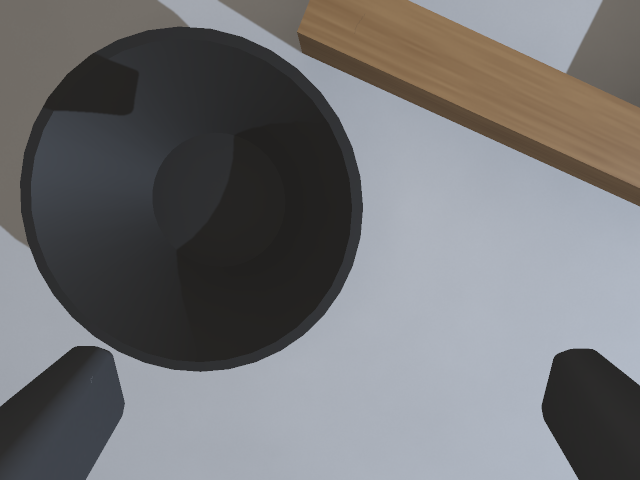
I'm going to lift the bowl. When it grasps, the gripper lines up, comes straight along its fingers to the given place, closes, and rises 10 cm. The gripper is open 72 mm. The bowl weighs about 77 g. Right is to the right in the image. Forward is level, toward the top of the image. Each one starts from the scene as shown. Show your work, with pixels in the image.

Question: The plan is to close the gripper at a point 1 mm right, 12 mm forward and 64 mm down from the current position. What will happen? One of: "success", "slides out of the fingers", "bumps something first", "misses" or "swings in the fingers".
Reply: Open fingertips: [217, 244] and [452, 244]
Their height above the table: 47 mm
Way in: clear.
Between the pads: nothing. They close 5 mm short of it.
Answer: misses

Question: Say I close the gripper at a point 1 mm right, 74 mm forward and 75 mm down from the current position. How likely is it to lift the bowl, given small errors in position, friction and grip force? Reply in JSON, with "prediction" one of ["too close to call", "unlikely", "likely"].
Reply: Open fingertips: [218, 41] and [451, 38]
Their height above the table: 36 mm
Way in: a finger hits the bowl at [215, 42].
Answer: {"prediction": "unlikely"}
